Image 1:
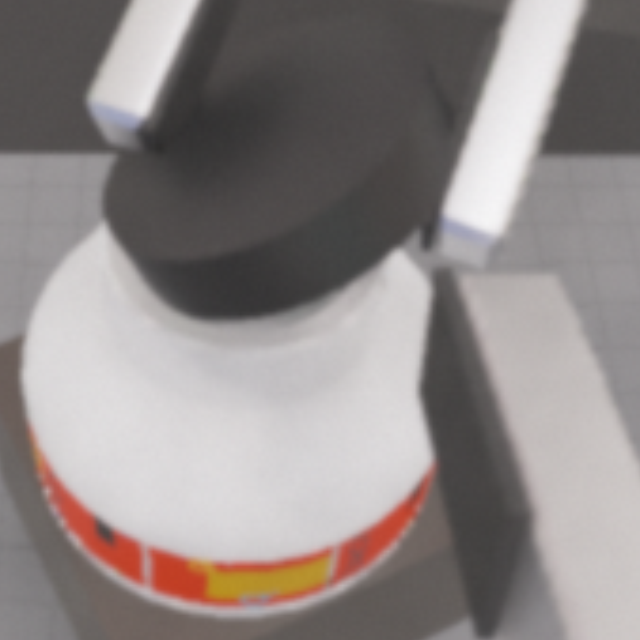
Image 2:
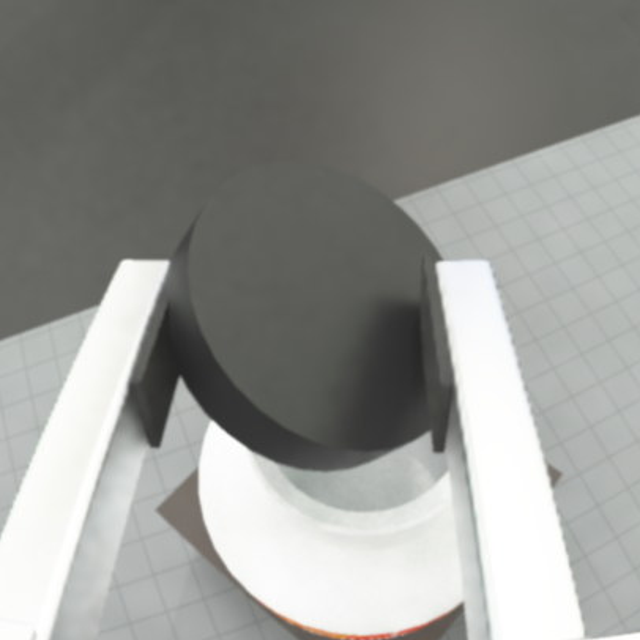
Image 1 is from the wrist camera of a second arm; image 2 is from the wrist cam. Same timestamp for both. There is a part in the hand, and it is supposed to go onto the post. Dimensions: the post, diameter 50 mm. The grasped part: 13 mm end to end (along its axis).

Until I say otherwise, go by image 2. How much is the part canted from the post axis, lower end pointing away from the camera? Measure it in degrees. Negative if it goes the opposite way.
2
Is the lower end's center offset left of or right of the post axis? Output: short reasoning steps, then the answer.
Lower end at (305, 326), post at (364, 415)
Gap along the axis ≈ 24.0 mm
Pushed straight on, it lands at (312, 381)
Its miss has a component of 50.0 px left
Scale that way ≈ 4.87 px/mm
Offset = 50.0 / 4.87 = 10.3 mm
So: Left
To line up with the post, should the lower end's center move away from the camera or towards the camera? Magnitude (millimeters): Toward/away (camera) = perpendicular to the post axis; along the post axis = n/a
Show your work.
Image 2: lower end at (305, 326), post at (364, 415)
Image 1: lower end at (296, 192), post at (246, 232)
Let g be the gap along the axis, d the offset away from image 2's camera, and s the offset to the right in image 2
s ≈ -10.3 mm
In image 2 it looks 15.5 mm out along the axis: 0.37 g + 0.93 d + 0.09 s = 15.5
In image 1 it looks 6.5 mm out along the axis: 0.62 g - 0.75 d + 0.23 s = 6.5
Solving: g = 24.1 mm, d = 8.1 mm
So: 8.1 mm towards
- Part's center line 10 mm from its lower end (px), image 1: (267, 144)
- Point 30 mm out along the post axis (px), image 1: (251, 111)
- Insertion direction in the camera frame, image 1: [0.02, 0.63, 0.77]
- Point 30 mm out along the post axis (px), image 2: (366, 349)
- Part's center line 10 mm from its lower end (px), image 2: (332, 302)
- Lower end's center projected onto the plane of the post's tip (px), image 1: (288, 285)
